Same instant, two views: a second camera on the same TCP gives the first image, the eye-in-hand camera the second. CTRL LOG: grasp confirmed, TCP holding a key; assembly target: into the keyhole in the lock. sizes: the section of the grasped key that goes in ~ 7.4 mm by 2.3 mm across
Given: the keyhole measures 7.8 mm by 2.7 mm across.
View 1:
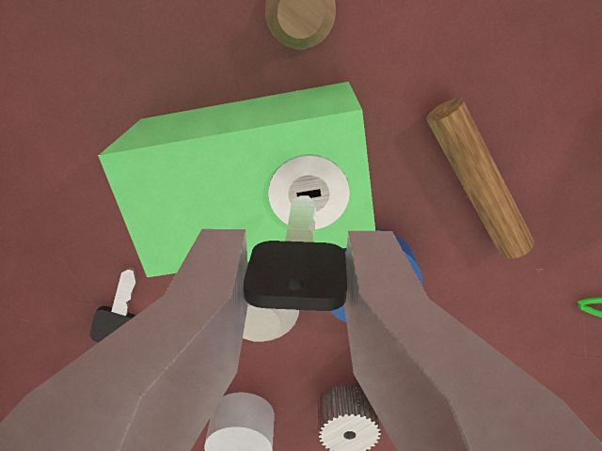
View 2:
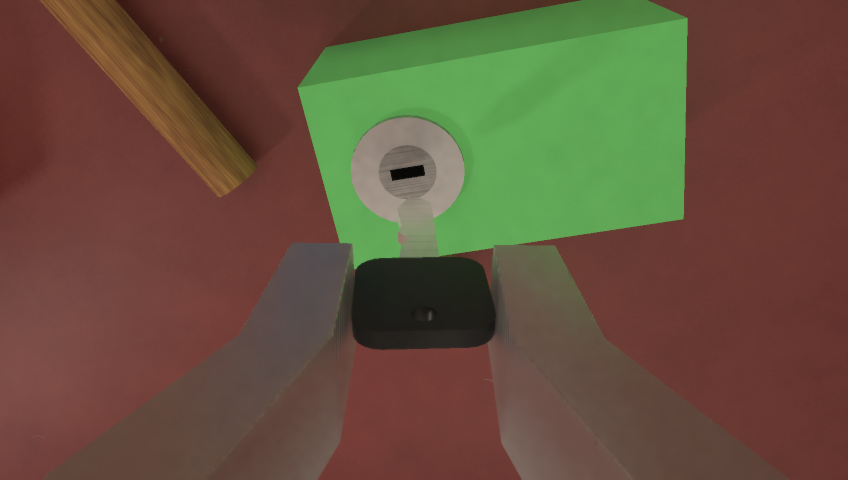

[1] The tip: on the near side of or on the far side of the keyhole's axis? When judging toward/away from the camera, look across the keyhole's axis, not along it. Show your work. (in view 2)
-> View 2: tip at [413, 202], keyhole at [407, 172]
View 1: tip at [304, 199], keyhole at [308, 194]
Let g be the gap along the axis, d the offset away from view 2's camera, and s the offset to the right in view 2
s ≈ 1.6 mm
In view 2 it looks 6.3 mm out along the axis: 0.38 g + 0.93 d - 0.01 s = 6.3
In view 1 it looks 1.4 mm out along the axis: 0.41 g - 0.91 d - 0.11 s = 1.4
Solving: g = 9.9 mm, d = 2.7 mm
Answer: Far side
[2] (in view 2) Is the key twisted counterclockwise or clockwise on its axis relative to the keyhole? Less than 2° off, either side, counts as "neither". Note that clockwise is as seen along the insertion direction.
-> Clockwise
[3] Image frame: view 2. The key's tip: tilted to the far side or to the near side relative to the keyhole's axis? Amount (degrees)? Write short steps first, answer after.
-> Tip at [413, 202]
50 mm back along its center line: [425, 339]
If it were straight, that would be at [406, 343]
The difference has a component of 4.4 px to the near side
At about 5.42 px/mm, that's 4.4 / 5.42 = 0.8 mm
Its back end leans asin(0.8 / 50) = 1° that way, so its tip points to the far side
Answer: Far side, 1°
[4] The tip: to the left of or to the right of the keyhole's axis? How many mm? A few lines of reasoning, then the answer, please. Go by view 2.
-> Tip at [413, 202], keyhole at [407, 172]
Gap along the axis ≈ 9.9 mm
Pushed straight in, it lands at [414, 184]
Its miss has a component of 7.1 px right
Scale that way ≈ 4.32 px/mm
Offset = 7.1 / 4.32 = 1.6 mm
Answer: Right, 1.6 mm
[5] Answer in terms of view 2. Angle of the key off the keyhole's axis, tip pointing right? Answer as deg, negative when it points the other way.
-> -3
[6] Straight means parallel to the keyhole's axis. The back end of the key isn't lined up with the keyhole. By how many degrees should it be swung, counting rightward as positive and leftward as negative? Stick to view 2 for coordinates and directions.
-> -3°
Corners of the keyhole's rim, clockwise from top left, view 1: [296, 192], [320, 188], [321, 196], [297, 200]
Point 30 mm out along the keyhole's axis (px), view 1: [310, 240]
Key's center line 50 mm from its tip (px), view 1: [293, 303]
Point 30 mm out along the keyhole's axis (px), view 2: [403, 233]
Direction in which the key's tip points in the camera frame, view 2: [-0.05, -0.46, 0.89]
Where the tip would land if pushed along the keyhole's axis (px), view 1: [304, 186]
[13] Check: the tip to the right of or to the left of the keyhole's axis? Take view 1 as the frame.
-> Left
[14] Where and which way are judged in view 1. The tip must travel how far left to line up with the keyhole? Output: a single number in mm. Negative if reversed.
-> -1.4
